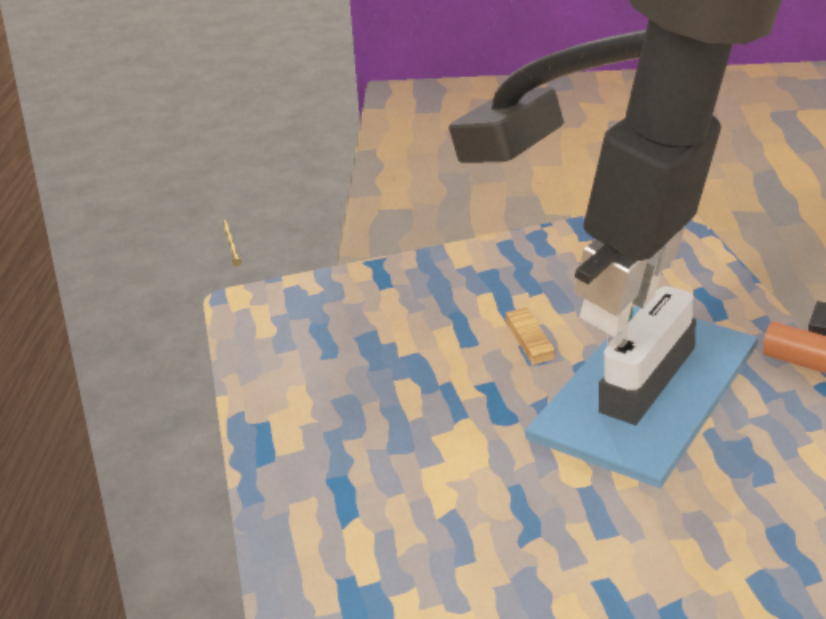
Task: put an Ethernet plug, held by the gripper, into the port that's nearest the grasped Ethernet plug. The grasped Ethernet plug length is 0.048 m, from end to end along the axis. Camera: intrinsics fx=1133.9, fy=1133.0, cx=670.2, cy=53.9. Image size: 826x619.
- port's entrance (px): (624, 346)
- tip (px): (616, 342)
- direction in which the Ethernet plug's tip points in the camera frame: [-0.03, 0.93, 0.37]
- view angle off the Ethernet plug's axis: 54°
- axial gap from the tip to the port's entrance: 4.2 mm
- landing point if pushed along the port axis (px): (616, 348)
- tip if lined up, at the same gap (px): (624, 340)
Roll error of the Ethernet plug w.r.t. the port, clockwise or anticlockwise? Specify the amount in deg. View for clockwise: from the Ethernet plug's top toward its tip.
Can't tell exactly from this view: somewhere between 8° clockwise and 23° anticlockwise. A closer look or another angle would help.
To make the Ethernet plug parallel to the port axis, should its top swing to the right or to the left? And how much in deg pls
0°
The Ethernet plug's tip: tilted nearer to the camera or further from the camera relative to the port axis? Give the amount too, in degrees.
0°
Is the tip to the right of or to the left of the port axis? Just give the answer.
left
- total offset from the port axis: 5.1 mm
